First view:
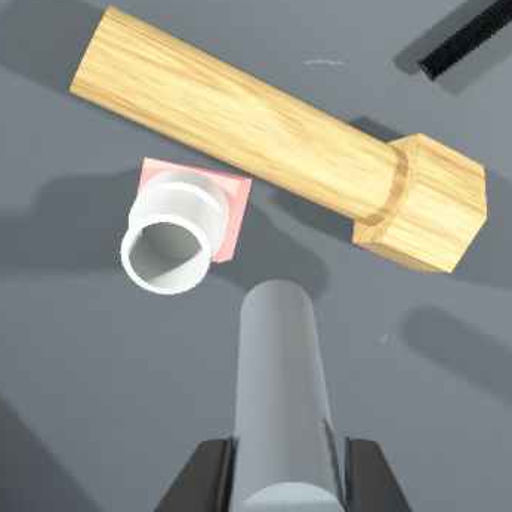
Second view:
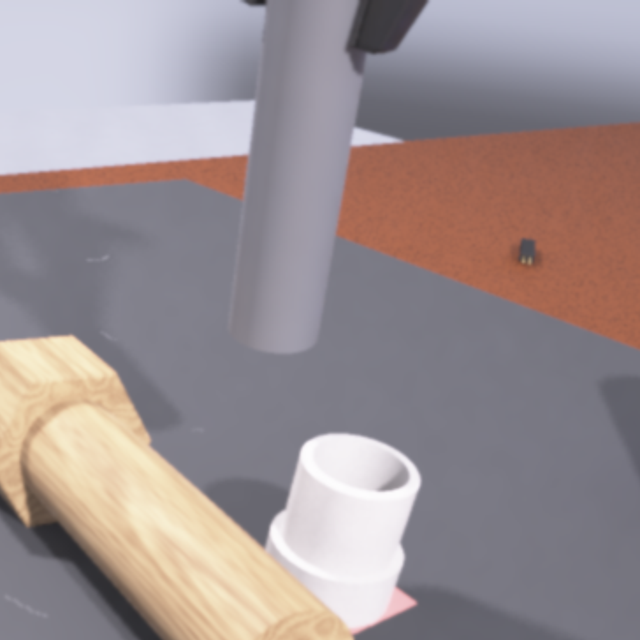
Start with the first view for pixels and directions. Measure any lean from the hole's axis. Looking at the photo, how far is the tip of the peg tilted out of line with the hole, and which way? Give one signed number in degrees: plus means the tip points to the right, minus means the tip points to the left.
-2°

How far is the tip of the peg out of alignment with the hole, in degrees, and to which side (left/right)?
2 degrees, left

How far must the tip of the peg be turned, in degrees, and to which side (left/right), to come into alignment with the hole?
2 degrees, right

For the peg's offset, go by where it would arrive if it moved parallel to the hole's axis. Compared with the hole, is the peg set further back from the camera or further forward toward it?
Further back

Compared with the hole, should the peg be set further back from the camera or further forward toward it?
Further forward

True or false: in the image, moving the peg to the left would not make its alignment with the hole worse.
True

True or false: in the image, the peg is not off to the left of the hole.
True

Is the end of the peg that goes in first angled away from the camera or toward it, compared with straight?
away

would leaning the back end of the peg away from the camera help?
yes

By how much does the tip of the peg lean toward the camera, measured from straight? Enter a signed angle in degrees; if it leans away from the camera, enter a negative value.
-5°
